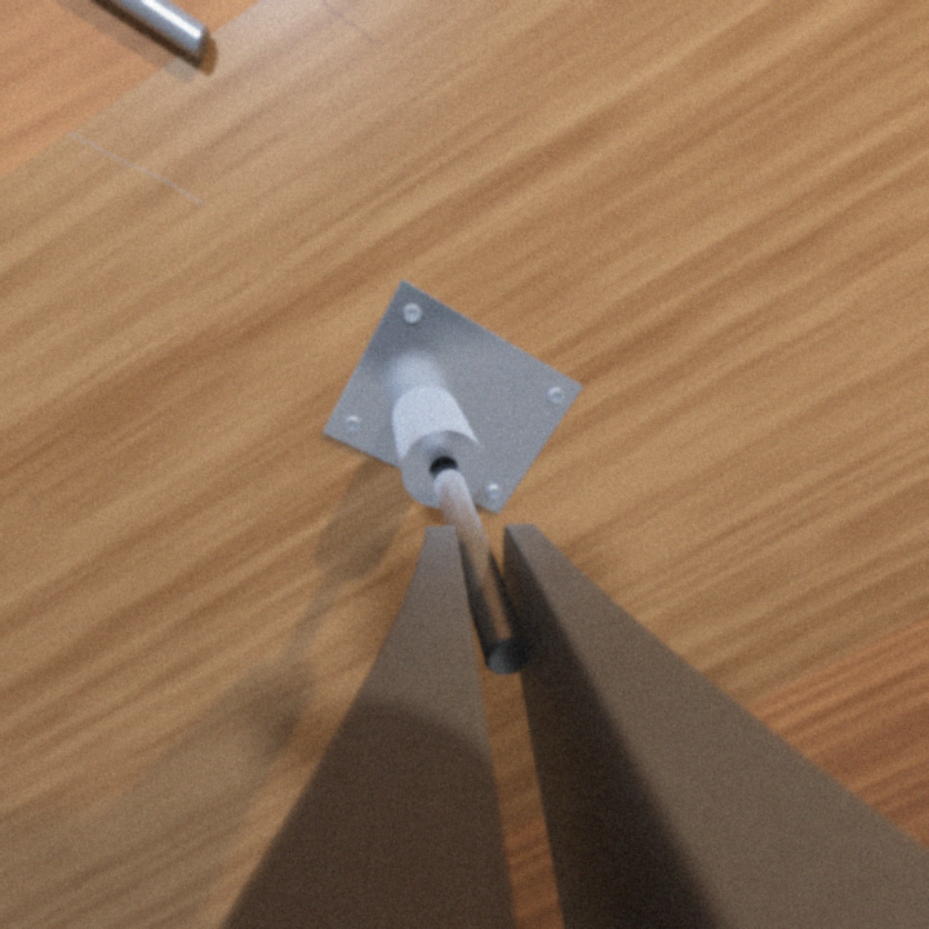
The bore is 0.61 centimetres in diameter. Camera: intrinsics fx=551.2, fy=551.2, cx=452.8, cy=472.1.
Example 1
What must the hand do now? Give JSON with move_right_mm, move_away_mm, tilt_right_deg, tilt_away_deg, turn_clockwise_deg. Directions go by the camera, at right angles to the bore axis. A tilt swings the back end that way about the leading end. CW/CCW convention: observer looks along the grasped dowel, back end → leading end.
{"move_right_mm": -0.1, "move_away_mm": 0.0, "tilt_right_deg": 0, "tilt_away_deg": 0, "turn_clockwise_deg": 0}
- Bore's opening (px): (444, 470)
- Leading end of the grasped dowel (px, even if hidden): (448, 482)
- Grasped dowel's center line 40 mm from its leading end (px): (495, 618)
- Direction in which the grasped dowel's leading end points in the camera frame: [-0.15, -0.41, 0.90]
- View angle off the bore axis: 26°
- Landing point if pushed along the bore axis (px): (444, 469)
